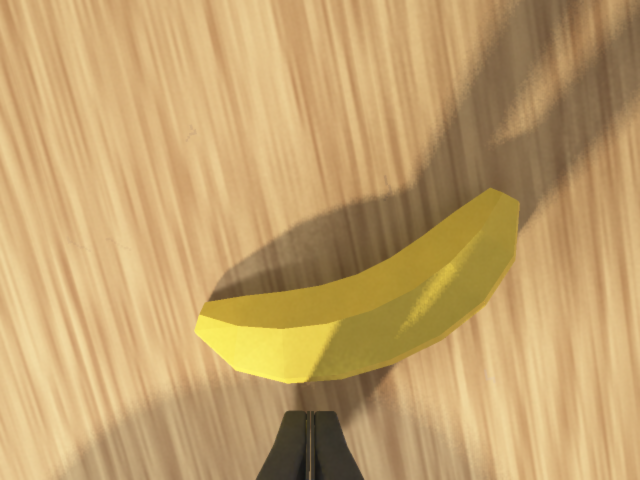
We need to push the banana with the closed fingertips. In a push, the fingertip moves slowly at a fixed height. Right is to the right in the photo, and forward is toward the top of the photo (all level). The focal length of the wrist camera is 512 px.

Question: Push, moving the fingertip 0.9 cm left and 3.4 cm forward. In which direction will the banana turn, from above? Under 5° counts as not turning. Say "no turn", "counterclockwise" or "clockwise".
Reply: clockwise
